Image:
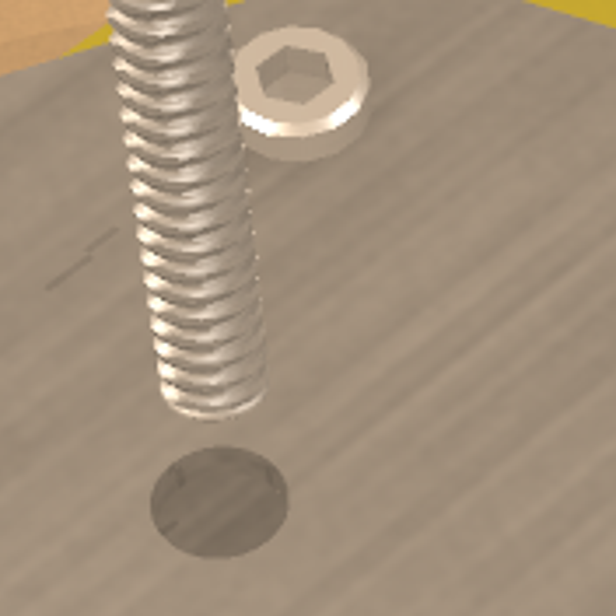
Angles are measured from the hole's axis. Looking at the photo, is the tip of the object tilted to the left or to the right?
To the left.
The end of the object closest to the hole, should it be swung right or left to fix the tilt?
It should be swung right.
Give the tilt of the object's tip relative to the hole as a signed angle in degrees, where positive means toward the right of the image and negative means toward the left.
-2°
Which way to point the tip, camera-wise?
Away from the camera.
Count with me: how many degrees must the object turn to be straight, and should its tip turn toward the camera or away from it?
15 degrees, away from the camera.
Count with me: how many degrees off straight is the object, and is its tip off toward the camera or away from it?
15 degrees, toward the camera.
